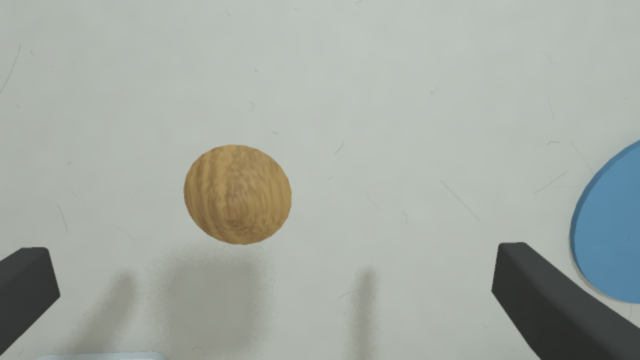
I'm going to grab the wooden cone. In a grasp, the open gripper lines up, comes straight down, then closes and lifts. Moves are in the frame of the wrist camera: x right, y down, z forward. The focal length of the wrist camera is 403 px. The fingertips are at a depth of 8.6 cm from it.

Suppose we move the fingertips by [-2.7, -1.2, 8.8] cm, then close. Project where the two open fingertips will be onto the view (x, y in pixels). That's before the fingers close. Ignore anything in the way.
[126, 199] and [344, 197]

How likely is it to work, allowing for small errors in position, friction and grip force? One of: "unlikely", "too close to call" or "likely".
unlikely
